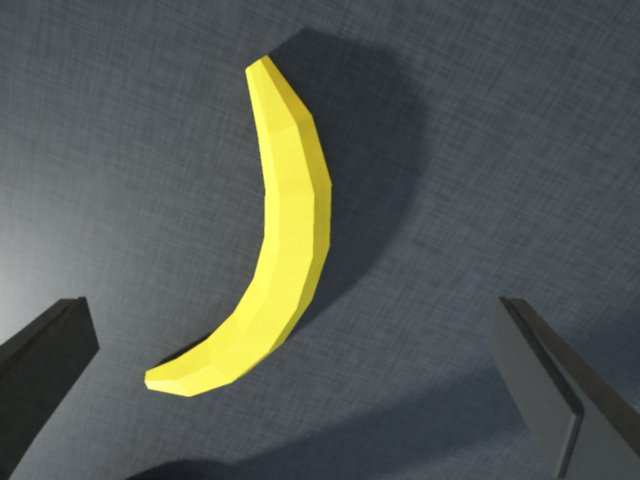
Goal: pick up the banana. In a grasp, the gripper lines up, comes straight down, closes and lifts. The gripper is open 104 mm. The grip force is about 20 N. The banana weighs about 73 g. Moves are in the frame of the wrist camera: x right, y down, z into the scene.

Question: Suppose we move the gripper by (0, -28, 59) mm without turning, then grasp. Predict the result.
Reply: The fingers miss it, and close on air.

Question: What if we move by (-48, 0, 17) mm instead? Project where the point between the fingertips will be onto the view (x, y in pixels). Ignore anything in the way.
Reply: (136, 312)

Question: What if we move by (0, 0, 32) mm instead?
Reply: (297, 304)

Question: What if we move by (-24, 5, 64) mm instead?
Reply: (242, 304)

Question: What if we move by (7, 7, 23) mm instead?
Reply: (319, 330)
